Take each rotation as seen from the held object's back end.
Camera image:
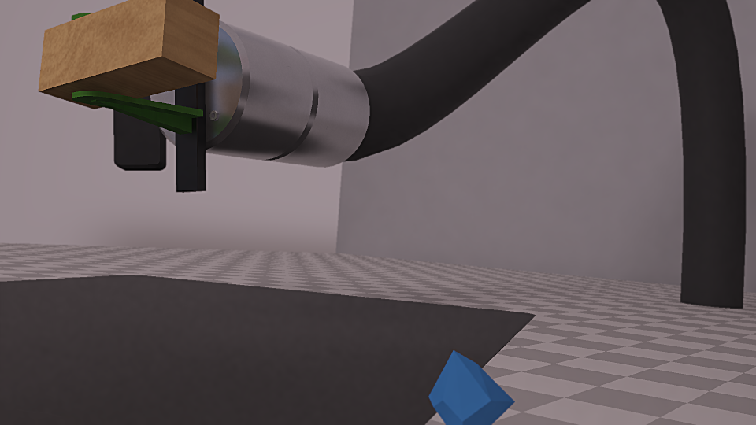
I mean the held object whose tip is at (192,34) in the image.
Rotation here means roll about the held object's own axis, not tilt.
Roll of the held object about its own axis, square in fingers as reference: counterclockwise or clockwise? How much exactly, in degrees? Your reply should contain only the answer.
counterclockwise, 8 degrees
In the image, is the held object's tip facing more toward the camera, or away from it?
toward
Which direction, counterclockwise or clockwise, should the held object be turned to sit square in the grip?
clockwise
